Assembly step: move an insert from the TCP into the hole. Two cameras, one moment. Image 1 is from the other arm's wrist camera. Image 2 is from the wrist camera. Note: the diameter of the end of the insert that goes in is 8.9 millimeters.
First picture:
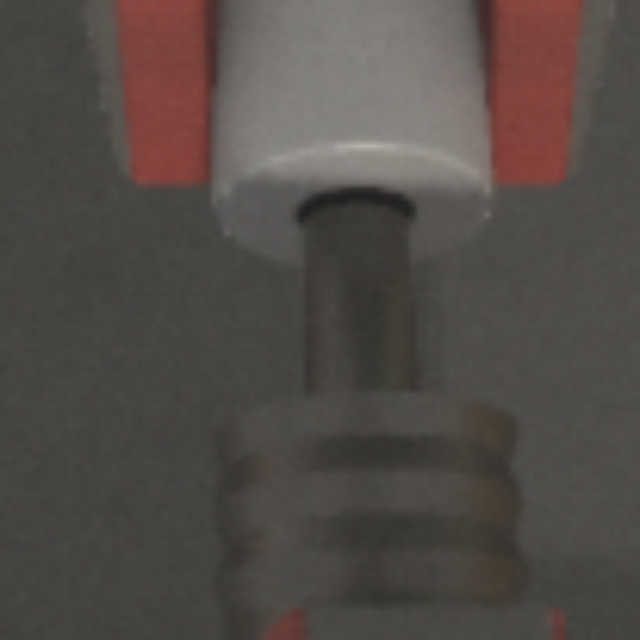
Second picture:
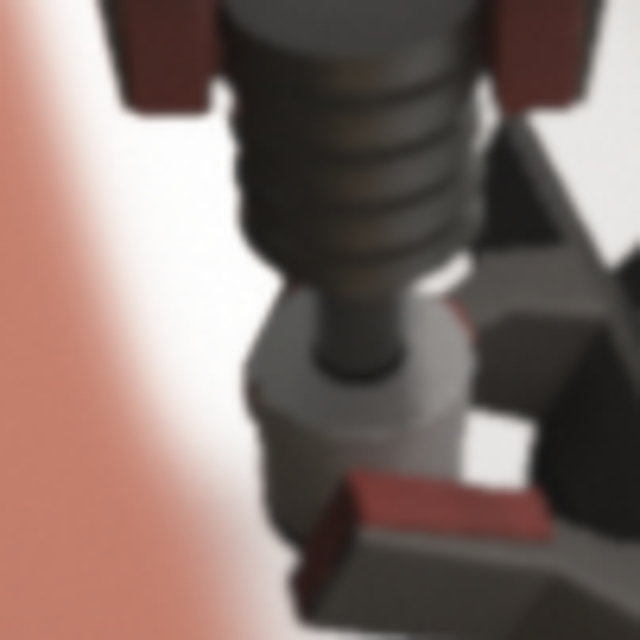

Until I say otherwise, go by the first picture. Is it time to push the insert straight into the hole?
Yes. It's lined up and straight, so slide it straight in.
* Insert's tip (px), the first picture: [355, 225]
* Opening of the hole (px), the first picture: [355, 214]
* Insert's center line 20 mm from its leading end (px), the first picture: [365, 459]
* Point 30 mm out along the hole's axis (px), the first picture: [370, 572]
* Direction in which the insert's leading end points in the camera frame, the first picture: [-0.04, -0.85, 0.53]
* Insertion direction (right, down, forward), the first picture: [-0.04, -0.85, 0.53]
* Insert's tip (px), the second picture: [358, 344]
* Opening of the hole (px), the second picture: [359, 351]
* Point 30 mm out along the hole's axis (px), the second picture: [353, 123]
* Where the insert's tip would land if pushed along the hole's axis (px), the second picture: [359, 351]
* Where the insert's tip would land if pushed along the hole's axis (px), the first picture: [355, 214]
